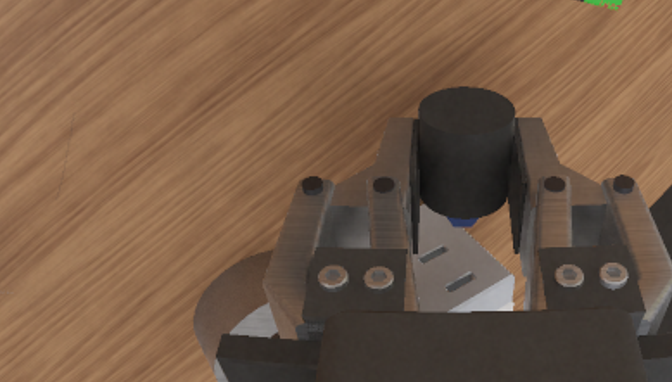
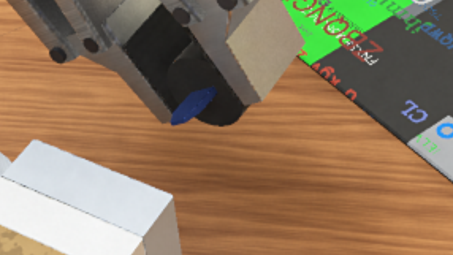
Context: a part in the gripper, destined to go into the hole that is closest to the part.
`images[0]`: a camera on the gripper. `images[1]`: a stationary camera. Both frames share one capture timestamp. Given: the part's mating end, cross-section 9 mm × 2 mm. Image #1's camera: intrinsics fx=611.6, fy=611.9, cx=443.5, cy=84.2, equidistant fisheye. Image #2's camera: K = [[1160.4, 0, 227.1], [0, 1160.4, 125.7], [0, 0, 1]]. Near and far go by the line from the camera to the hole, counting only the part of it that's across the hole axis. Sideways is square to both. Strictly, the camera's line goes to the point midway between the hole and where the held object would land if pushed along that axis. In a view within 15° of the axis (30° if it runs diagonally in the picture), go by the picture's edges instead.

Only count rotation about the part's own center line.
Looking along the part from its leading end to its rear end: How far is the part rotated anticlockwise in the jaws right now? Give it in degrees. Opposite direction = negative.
1

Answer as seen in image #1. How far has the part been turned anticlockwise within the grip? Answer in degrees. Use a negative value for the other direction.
-1
